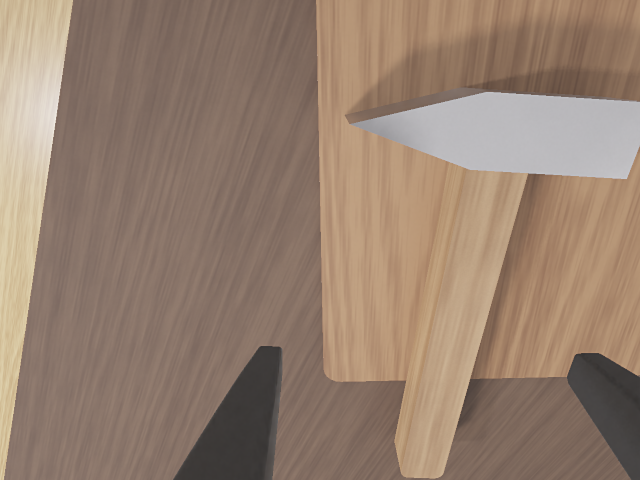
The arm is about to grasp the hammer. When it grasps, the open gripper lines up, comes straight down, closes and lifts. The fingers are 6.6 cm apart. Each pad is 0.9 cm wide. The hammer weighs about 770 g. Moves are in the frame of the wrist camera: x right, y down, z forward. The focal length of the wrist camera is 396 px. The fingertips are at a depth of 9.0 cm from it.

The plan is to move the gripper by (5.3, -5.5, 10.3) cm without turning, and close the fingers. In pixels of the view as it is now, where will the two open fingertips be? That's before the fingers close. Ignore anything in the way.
(410, 183) and (545, 187)

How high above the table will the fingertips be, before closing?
0.8 cm

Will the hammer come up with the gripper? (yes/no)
yes

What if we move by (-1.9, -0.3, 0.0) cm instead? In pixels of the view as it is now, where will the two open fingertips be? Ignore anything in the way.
(196, 345) and (486, 351)

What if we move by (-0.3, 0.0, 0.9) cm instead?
(273, 349) and (535, 354)

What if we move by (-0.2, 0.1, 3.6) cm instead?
(287, 329) and (494, 334)

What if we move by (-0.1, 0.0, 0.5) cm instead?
(280, 353) and (553, 359)

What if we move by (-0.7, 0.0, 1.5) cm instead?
(260, 342) and (506, 347)

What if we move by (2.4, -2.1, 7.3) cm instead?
(358, 255) and (517, 260)

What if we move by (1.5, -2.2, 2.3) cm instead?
(341, 259) and (569, 265)
